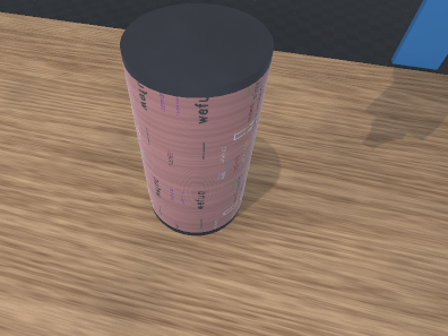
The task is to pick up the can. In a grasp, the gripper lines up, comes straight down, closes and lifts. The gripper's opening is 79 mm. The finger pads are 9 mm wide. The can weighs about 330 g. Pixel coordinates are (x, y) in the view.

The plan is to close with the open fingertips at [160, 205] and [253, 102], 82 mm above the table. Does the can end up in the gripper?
No.
